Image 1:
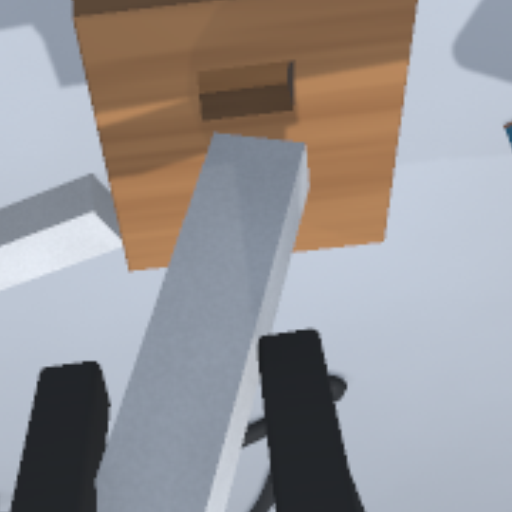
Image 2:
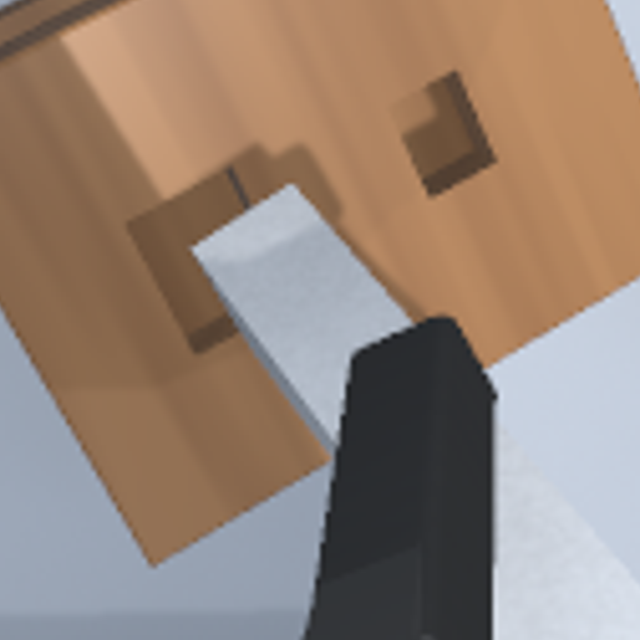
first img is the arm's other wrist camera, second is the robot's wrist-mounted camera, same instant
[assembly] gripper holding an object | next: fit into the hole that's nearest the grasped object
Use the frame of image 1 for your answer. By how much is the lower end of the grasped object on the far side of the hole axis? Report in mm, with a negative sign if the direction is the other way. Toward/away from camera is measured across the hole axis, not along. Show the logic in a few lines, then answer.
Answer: Image 1: tip at [262, 159], hole at [246, 91]
Image 2: tip at [271, 269], hole at [213, 262]
Let g be the gap along the axis, d the offset away from image 1's camera, and s the offset to the right in image 1
s ≈ 0.5 mm
In image 1 it looks 9.8 mm out along the axis: 0.72 g + 0.69 d = 9.8
In image 2 it looks 3.1 mm across the axis (right is positive): 0.99 d + 0.14 s = 3.1
Solving: g = 10.7 mm, d = 3.1 mm
Final answer: 3.1
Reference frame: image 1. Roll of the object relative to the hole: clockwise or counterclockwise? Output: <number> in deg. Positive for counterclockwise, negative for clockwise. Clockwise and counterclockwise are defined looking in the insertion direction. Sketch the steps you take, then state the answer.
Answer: Across its tip, its midline runs from [218, 154] to [307, 165]
Matched to the hole, that would run from [218, 152] to [307, 167]
So it's rolled about 4° counterclockwise
Final answer: 4
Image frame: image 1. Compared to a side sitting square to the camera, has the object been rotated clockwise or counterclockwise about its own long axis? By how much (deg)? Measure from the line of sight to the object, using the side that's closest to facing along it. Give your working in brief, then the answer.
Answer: Across its tip, its midline runs from [218, 154] to [307, 165]
Square to the camera, that would run from [218, 146] to [306, 172]
So it's rolled about 16° counterclockwise
Final answer: 16° counterclockwise
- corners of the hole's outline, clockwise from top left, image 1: [197, 71], [294, 60], [293, 110], [201, 121]
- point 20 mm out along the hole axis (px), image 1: [265, 198]
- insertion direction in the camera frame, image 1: [-0.08, -0.78, 0.62]
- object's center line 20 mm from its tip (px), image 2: [384, 411]
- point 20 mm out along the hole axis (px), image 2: [273, 328]
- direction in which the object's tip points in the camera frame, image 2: [-0.52, -0.50, 0.69]
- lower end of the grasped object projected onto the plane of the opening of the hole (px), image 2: [239, 237]
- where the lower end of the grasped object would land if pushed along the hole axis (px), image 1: [252, 105]
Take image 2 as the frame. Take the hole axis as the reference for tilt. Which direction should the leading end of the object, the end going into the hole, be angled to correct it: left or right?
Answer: right
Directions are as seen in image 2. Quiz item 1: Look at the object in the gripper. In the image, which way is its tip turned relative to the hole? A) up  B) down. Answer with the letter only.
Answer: A
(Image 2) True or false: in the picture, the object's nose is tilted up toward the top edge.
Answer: True
